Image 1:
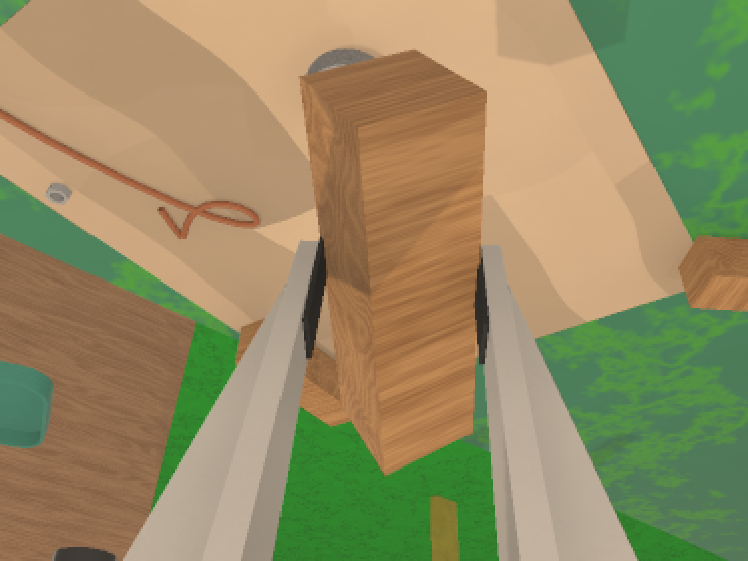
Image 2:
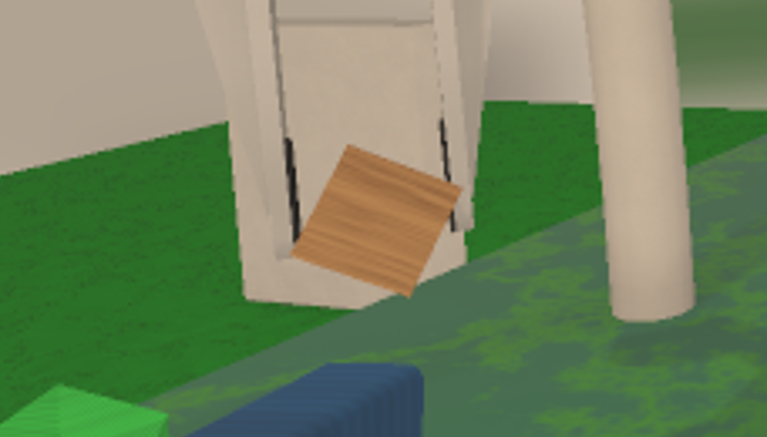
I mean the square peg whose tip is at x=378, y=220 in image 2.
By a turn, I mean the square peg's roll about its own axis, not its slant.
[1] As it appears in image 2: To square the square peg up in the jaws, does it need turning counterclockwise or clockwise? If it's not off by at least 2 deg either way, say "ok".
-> counterclockwise

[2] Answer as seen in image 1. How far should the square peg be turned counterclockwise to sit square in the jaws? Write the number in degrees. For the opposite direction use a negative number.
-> -31

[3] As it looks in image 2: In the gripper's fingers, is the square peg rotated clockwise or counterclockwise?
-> clockwise

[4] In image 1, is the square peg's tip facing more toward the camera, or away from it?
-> away

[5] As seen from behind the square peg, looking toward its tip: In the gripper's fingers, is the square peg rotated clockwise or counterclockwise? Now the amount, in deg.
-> 31 deg counterclockwise
